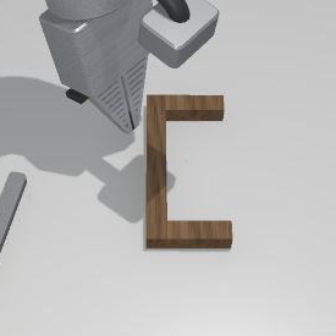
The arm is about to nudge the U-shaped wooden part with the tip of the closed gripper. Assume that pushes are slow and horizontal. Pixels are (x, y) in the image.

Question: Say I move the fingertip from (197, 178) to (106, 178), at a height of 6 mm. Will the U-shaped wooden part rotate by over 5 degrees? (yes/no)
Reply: yes
